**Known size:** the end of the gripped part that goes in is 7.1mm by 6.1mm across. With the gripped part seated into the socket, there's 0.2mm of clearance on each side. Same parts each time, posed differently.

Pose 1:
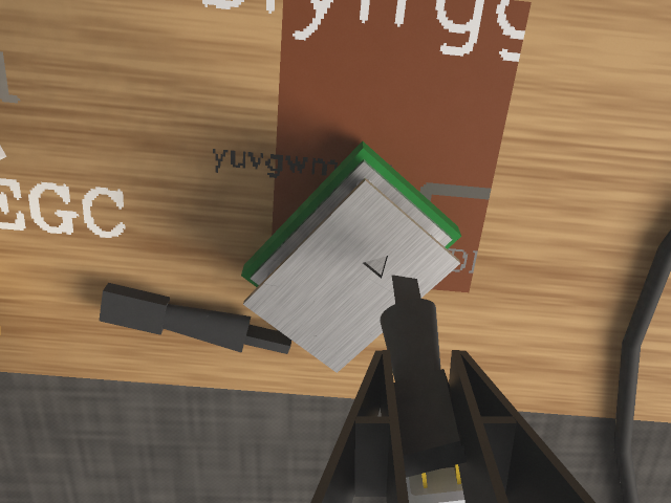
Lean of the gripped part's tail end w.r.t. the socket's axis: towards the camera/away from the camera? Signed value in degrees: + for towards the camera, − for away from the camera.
-1

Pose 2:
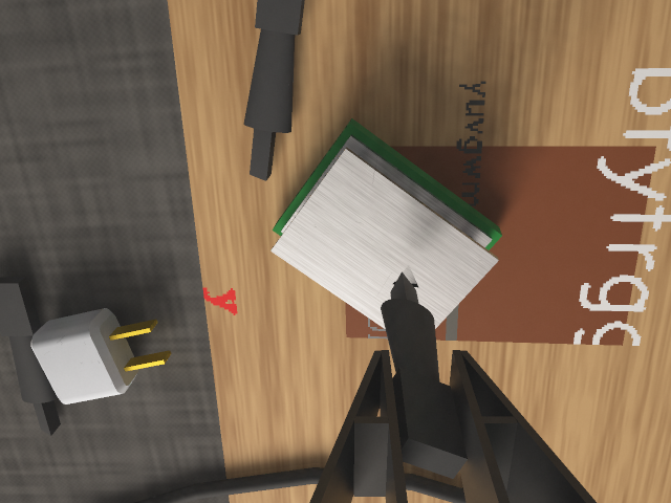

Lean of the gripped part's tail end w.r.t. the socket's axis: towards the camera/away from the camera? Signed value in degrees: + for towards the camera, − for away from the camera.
-4

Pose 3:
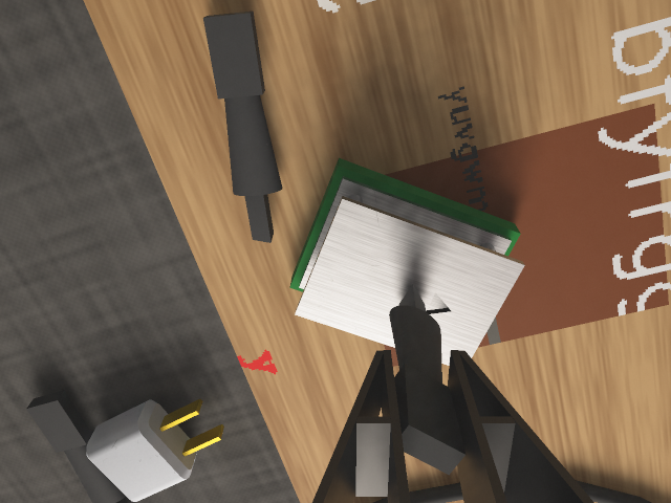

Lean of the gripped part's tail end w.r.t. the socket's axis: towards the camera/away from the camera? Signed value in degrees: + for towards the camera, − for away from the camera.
5

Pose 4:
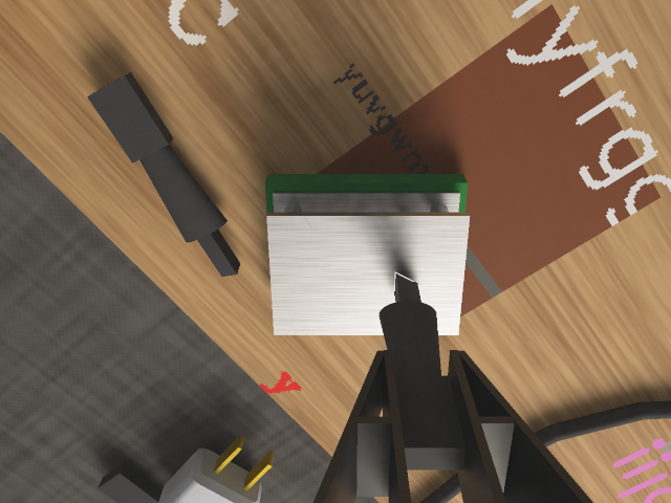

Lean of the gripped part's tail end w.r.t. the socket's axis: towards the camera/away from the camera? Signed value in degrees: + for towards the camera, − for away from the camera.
0

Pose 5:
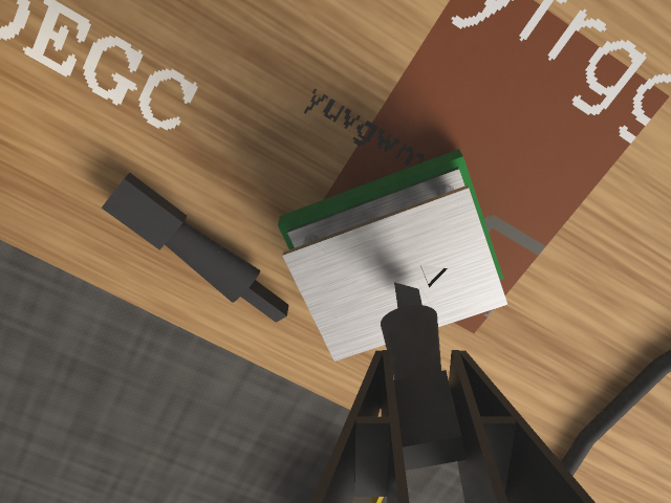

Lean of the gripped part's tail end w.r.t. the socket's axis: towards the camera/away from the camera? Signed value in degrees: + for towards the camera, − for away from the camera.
2

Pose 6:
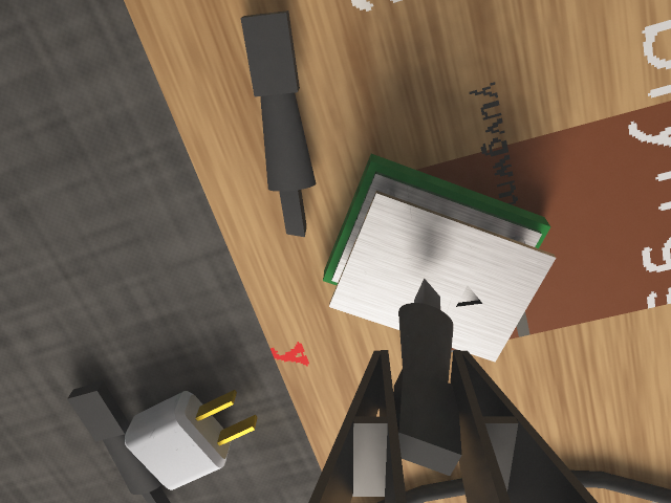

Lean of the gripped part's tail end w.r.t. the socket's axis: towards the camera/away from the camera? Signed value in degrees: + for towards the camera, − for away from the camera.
3

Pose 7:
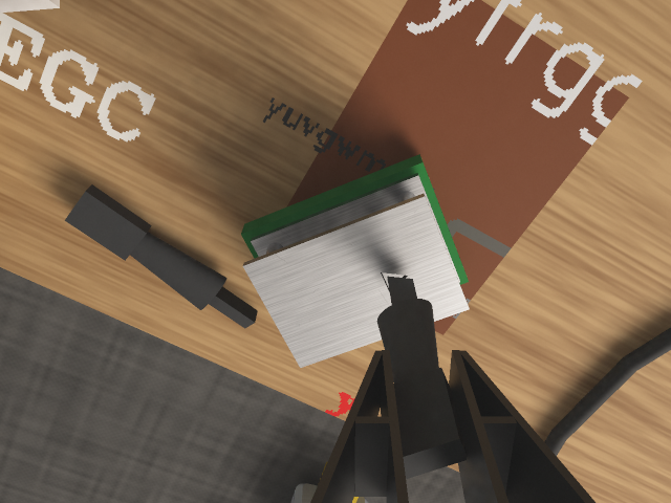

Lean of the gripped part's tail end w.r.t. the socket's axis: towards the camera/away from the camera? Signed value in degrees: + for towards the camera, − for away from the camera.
0

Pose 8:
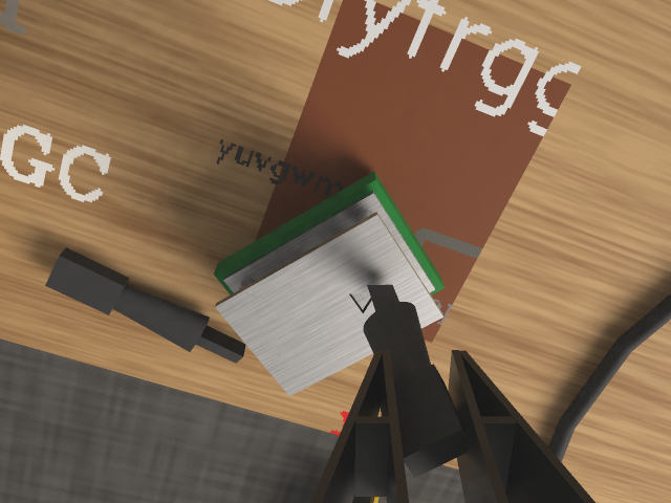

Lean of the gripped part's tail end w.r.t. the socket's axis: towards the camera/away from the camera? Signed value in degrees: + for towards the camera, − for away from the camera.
2
